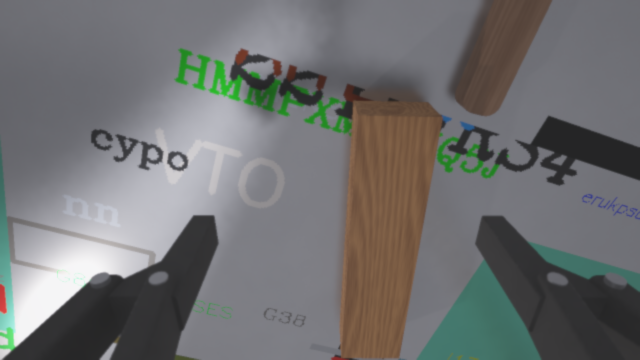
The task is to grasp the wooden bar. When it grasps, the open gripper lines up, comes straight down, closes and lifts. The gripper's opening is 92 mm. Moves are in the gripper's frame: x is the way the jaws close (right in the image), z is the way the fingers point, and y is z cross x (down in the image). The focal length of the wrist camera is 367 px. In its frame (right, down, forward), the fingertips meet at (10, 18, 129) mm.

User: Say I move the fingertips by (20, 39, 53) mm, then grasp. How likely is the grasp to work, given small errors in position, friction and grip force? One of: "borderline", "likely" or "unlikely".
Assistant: likely

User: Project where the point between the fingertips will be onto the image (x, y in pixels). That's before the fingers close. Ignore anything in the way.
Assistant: (375, 232)

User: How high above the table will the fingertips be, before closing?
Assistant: 17 mm

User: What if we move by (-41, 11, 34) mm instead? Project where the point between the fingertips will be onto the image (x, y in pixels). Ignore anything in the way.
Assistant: (248, 206)

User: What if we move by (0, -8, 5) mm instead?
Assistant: (347, 202)

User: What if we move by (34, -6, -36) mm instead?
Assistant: (490, 292)

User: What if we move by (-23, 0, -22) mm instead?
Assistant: (276, 272)

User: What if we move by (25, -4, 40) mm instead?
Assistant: (397, 171)

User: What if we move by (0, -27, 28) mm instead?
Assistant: (345, 129)

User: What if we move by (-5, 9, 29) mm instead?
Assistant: (331, 208)
